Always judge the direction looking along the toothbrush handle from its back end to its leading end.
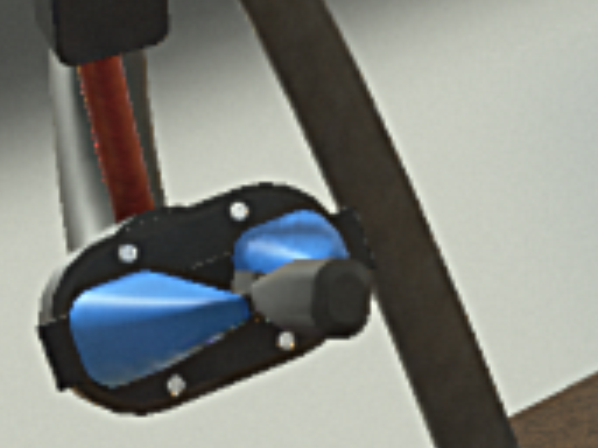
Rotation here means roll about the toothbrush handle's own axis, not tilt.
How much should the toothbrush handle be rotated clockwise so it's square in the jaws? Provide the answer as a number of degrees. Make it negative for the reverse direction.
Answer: 27

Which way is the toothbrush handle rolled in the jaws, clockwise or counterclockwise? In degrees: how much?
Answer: Counterclockwise, 27°
